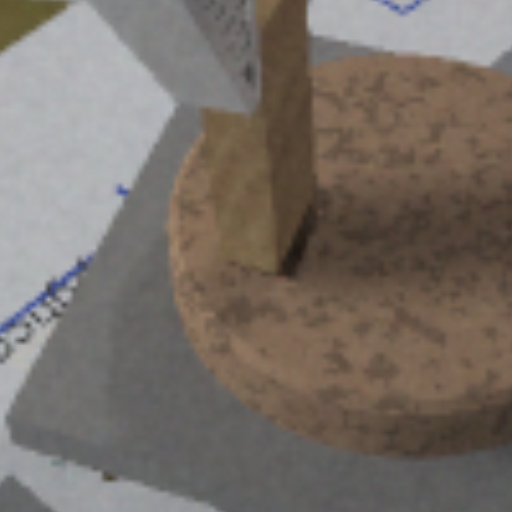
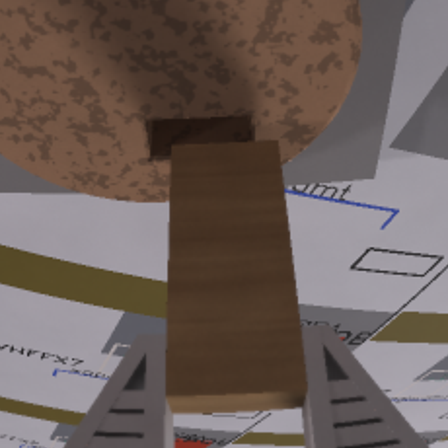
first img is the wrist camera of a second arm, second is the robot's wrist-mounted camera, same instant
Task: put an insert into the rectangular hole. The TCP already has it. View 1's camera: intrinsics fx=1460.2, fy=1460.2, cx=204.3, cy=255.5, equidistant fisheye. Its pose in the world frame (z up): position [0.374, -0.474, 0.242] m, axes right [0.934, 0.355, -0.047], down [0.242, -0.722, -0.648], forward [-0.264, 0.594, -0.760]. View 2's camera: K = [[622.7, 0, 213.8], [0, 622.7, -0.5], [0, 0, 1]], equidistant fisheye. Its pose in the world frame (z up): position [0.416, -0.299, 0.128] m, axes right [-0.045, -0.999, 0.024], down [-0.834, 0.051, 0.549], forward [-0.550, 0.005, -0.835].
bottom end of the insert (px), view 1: [269, 222]
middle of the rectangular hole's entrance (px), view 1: [280, 223]
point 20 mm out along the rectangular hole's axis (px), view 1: [279, 152]
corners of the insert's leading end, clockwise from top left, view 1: [261, 174], [316, 186], [277, 273], [219, 260]
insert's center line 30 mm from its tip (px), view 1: [259, 107]
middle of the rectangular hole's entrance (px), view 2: [199, 139]
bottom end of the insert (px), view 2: [225, 159]
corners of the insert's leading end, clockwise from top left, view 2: [171, 145], [278, 139], [276, 171], [175, 176]
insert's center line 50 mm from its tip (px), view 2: [235, 369]
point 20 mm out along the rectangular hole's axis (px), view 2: [200, 206]
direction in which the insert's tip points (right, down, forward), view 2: [-0.02, -0.59, 0.81]
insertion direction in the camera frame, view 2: [-0.02, -0.55, 0.84]
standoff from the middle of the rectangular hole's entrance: 6 mm
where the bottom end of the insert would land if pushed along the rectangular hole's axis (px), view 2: [224, 138]
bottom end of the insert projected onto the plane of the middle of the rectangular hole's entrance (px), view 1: [269, 244]
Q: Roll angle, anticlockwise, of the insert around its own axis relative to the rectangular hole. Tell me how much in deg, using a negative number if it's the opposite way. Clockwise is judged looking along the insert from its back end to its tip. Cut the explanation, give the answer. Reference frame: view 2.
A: 0
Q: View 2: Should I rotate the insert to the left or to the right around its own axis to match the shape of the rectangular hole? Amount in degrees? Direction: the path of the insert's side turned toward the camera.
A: 0°
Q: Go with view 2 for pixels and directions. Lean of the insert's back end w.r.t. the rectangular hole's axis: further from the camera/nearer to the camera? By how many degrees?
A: further, 3°
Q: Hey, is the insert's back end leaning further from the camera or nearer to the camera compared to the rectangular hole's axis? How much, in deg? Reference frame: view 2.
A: further, 3°
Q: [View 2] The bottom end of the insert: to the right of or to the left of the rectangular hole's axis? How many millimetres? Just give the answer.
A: right, 6 mm
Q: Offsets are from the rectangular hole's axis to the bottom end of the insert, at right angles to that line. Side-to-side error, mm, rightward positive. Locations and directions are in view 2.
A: 6 mm
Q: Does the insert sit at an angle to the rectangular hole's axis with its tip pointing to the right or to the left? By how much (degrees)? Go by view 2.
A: 0°
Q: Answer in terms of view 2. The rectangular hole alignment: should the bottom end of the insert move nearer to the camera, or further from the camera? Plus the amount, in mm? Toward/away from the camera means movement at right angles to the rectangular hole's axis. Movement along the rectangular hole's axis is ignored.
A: 0 mm
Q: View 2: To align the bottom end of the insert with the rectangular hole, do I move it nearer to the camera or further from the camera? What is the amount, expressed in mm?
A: 0 mm
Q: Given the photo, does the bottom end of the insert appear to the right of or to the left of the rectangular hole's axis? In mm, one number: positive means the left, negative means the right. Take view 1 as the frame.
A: 2
